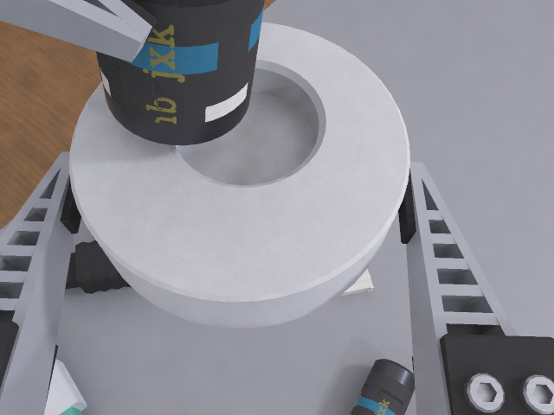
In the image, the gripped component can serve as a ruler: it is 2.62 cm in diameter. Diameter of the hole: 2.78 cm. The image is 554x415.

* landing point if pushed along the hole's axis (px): (181, 103)
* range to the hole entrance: 9.6 cm
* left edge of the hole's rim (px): (170, 127)
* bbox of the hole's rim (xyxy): [170, 63, 319, 181]

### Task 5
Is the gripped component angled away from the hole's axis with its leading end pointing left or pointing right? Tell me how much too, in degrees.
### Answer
left, 8 degrees

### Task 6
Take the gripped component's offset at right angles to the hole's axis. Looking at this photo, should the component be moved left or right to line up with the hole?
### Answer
It should be moved right.
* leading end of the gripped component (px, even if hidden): (179, 96)
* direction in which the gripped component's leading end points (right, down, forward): [-0.14, 0.53, 0.84]
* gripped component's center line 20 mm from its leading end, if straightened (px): (160, 9)

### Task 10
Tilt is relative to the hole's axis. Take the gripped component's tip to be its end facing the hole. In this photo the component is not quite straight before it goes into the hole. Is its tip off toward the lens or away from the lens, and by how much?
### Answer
Toward the lens, 2°

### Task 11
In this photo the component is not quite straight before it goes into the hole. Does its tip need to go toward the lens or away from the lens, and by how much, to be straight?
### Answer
Away from the lens, 2°
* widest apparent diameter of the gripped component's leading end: 120 px
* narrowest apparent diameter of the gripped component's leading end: 87 px
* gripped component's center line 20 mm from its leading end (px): (177, 5)

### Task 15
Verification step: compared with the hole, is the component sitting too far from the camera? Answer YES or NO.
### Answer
YES

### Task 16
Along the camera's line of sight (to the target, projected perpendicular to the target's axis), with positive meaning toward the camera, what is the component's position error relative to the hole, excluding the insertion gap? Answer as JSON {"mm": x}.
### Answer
{"mm": -5.4}
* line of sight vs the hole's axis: 38 degrees
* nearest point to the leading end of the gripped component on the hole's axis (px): (245, 111)
